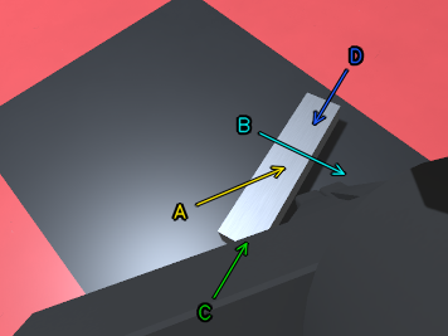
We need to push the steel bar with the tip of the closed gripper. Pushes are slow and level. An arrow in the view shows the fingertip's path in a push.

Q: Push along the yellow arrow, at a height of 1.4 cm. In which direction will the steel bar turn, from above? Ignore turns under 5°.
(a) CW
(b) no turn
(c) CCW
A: c
